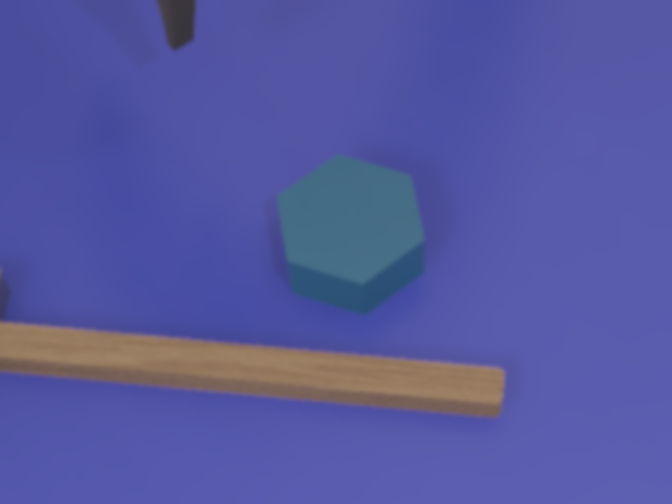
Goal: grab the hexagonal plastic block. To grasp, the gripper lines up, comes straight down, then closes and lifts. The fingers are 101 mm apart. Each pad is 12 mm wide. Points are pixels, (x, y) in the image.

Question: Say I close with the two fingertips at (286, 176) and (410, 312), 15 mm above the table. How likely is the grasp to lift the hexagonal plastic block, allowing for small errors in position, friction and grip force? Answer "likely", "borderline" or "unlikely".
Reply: likely
